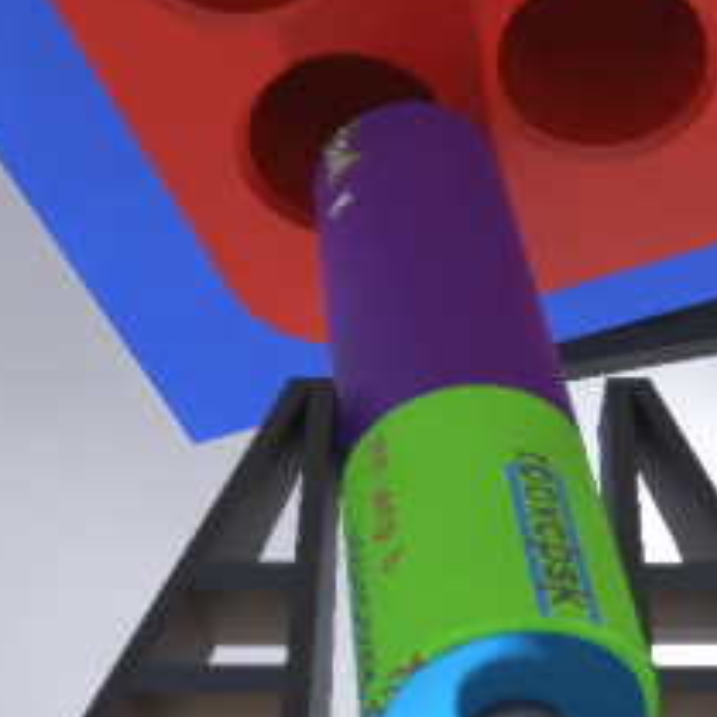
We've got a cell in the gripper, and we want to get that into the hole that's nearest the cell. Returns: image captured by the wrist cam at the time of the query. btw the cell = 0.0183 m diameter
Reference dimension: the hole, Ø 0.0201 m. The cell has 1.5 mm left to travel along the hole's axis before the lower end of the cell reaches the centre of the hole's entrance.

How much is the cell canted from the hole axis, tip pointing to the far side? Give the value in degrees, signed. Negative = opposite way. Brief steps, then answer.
If it were straight, the cell would be seen about 37° from end-on
It's seen about 31° from end-on
Its tail end leans 37 - 31 = 6° to the near side, so its tip points to the far side
Answer: 6
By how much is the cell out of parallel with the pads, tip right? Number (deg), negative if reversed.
-8
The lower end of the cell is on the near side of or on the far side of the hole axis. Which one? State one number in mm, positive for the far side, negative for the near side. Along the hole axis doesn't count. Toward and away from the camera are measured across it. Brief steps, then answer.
Tip at x=407, y=182, hole at x=348, y=147
Gap along the axis ≈ 1.5 mm
Pushed straight in, it lands at x=408, y=173
Its miss has a component of 20.1 px to the far side
Scale that way ≈ 8.22 px/mm
Offset = 20.1 / 8.22 = 2.4 mm
Answer: 2.4
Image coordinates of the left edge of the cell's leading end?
x=314, y=180
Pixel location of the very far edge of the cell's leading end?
x=401, y=260
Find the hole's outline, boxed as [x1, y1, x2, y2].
[245, 61, 450, 228]
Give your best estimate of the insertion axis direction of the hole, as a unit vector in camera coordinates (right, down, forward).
[0.00, -0.55, 0.83]
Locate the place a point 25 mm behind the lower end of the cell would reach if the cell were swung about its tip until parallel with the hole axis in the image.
x=397, y=359
